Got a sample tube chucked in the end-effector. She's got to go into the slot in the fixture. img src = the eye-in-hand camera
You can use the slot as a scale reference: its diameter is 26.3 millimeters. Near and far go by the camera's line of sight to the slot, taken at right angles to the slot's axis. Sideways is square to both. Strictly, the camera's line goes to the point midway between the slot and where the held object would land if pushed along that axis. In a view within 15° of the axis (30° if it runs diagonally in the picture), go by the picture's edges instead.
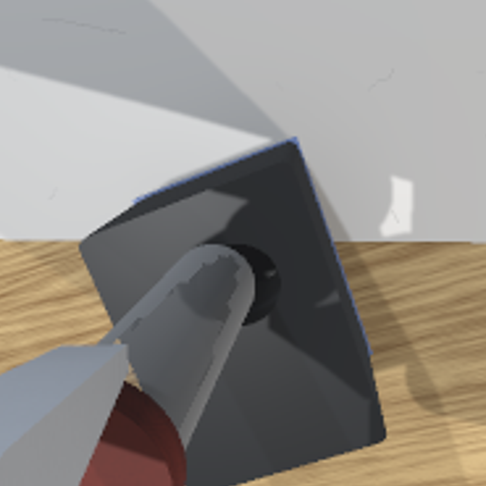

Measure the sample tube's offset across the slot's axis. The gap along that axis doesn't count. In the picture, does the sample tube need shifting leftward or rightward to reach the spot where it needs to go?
It needs shifting rightward.
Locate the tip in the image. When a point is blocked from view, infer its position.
(214,284)
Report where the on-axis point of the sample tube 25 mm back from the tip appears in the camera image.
(199,306)
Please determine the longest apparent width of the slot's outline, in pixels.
84 px
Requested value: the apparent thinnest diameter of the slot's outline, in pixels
81 px
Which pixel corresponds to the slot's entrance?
(238,285)
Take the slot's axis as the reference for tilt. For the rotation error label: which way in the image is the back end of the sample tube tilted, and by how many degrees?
Left, 2.7°
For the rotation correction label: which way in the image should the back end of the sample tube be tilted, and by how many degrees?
Right, 2.7°
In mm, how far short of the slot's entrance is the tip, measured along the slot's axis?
Hard to tell from this far: probably 0 to 22 mm. A closer look would help.
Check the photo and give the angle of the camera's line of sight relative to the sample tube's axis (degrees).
17.0°
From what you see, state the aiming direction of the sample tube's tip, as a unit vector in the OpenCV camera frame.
[0.15, -0.32, 0.93]
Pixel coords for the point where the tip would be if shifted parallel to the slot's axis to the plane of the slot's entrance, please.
(215,282)
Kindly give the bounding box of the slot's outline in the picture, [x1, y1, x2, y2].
[197, 244, 280, 325]
